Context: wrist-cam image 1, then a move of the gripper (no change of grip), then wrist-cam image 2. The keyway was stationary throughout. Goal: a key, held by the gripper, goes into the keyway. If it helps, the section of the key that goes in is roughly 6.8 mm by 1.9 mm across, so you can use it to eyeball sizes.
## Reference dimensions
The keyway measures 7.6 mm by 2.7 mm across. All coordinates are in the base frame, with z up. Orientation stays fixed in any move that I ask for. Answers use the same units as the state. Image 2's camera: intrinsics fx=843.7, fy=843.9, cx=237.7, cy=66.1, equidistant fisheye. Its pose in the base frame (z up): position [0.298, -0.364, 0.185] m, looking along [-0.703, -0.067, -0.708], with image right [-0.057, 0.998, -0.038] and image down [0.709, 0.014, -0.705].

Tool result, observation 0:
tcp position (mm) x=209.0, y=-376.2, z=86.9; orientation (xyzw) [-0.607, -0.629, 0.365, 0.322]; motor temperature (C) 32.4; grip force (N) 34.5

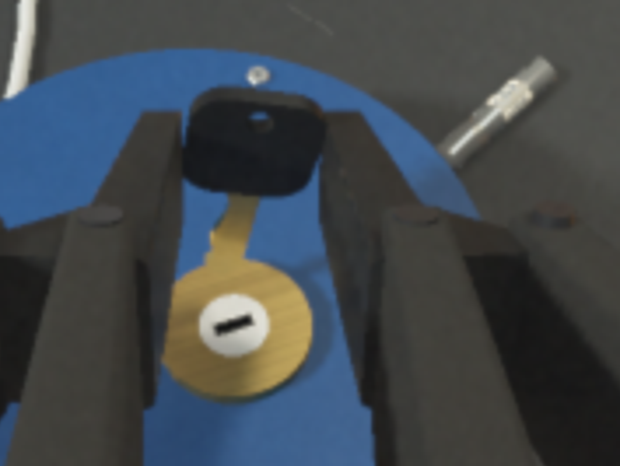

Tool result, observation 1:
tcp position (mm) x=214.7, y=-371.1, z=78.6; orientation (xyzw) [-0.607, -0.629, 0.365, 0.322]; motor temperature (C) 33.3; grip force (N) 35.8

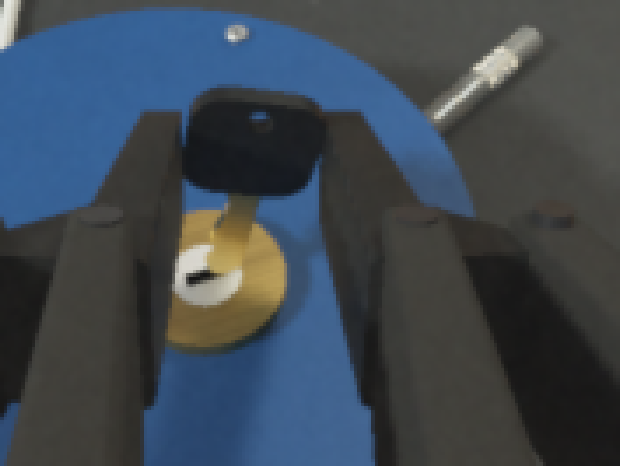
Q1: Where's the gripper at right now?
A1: x=214.7, y=-371.1, z=78.6
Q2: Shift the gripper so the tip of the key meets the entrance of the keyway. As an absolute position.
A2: x=215.7, y=-373.5, z=78.2
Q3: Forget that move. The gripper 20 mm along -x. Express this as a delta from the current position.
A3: x=-20.0, y=0.0, z=0.0
